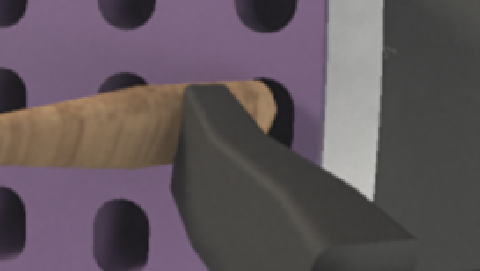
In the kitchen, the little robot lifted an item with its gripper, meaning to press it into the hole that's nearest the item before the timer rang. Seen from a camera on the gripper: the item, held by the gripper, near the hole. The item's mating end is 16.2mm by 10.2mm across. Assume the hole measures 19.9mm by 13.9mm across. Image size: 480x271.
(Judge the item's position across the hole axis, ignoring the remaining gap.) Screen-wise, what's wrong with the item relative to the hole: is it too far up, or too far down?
It's too far up on the screen.
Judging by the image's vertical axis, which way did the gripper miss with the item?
Up
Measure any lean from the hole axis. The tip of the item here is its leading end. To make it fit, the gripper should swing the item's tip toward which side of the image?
Left
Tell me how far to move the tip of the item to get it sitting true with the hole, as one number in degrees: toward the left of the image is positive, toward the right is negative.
34°
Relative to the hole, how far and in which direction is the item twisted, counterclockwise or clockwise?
It's twisted 27° clockwise.
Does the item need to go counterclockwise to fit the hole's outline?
Yes
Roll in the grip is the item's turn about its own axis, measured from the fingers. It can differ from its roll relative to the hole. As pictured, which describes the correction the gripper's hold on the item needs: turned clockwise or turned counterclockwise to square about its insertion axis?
It needs to be turned counterclockwise.
